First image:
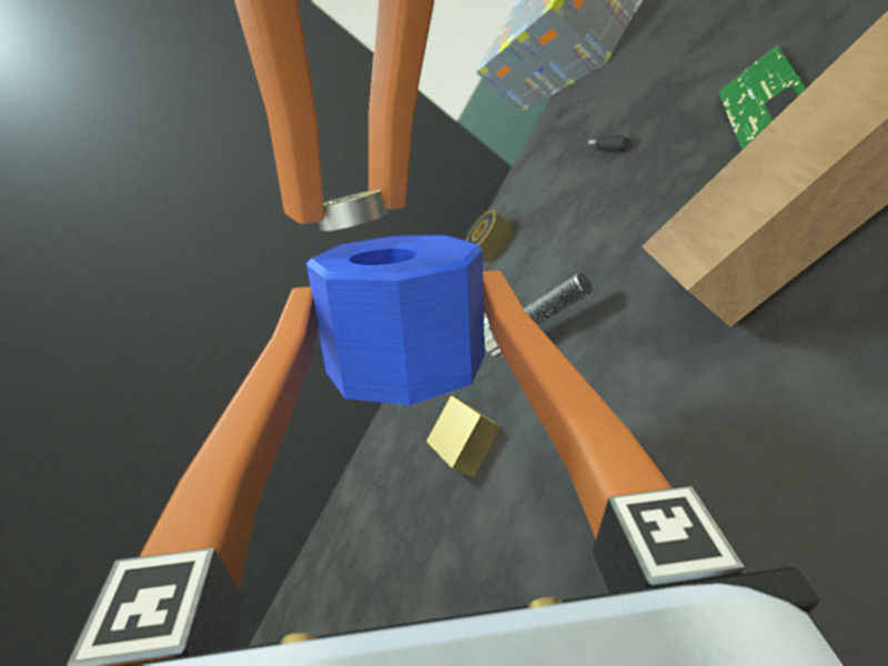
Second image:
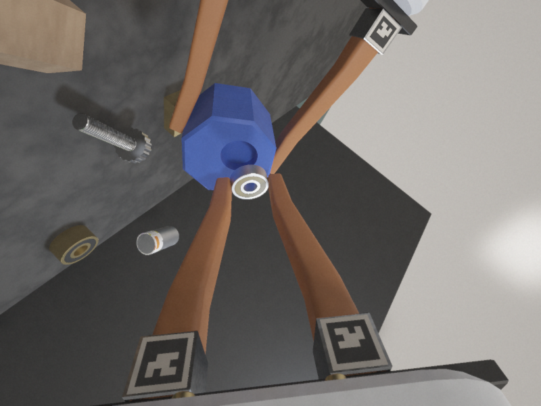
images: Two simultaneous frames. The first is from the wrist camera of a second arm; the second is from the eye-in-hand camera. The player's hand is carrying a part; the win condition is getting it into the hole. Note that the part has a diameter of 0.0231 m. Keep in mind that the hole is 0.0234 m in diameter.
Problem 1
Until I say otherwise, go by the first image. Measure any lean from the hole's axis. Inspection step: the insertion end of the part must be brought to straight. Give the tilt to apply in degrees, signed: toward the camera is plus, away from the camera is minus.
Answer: -2°
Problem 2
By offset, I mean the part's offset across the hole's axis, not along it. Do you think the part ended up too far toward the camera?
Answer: No
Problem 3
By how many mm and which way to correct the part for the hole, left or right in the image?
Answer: 8.3 mm right
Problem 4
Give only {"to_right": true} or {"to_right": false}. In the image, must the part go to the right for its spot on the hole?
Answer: {"to_right": true}
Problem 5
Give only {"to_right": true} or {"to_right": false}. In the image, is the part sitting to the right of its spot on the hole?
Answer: {"to_right": false}
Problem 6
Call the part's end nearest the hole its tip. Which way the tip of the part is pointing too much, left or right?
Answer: It points too much to the right.
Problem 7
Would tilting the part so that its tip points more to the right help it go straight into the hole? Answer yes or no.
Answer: no
